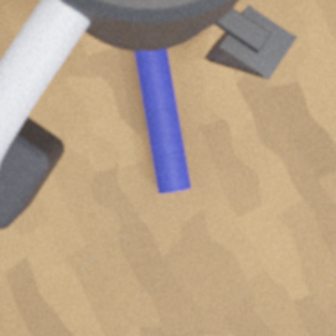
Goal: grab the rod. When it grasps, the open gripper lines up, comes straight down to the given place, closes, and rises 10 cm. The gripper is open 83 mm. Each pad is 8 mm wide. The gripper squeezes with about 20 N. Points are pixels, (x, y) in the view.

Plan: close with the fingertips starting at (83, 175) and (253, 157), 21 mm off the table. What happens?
The fingers miss it, and close on air.
